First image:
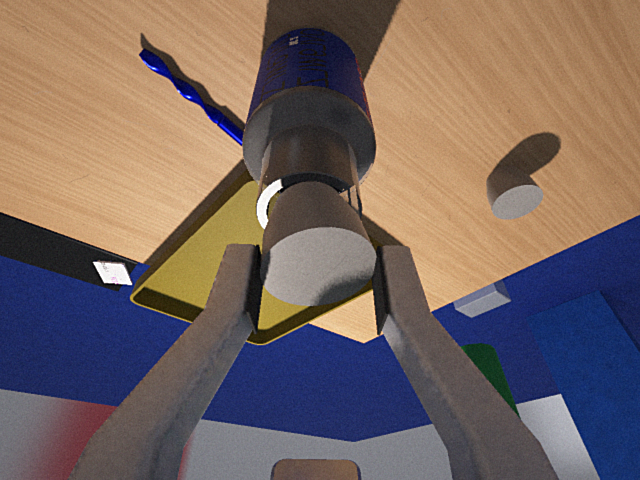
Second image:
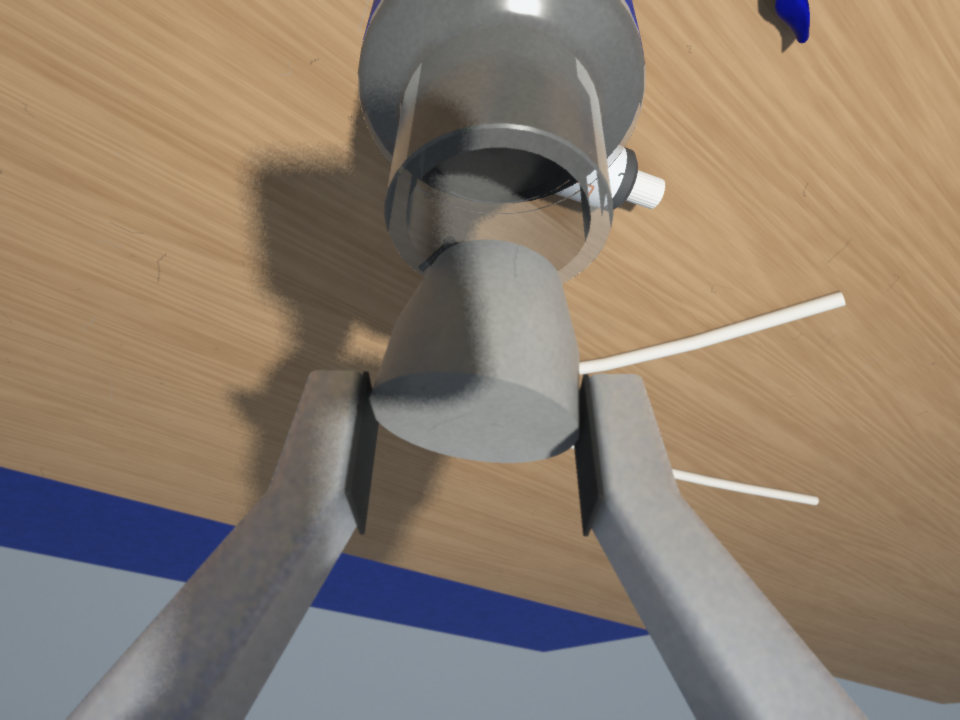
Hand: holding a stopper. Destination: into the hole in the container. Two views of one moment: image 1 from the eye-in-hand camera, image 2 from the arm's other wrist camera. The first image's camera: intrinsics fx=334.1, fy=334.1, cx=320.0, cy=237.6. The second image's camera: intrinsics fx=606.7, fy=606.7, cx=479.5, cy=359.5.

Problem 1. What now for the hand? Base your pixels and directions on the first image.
Swing the stopper's tail end 7° left and 6° to the far side, pivoting on its leading end. Move the stopper 7 mm to the far side. Then guide it straight in.
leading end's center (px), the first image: [308, 210]
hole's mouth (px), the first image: [309, 214]
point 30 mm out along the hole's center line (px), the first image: [308, 291]
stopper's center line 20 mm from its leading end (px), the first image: [317, 257]
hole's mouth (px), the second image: [498, 226]
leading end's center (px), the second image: [496, 283]
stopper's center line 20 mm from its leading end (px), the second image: [477, 393]
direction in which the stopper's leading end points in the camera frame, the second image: [0.15, -0.86, 0.49]
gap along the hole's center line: 5 mm
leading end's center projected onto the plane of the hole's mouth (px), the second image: [496, 259]
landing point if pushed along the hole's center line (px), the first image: [308, 198]
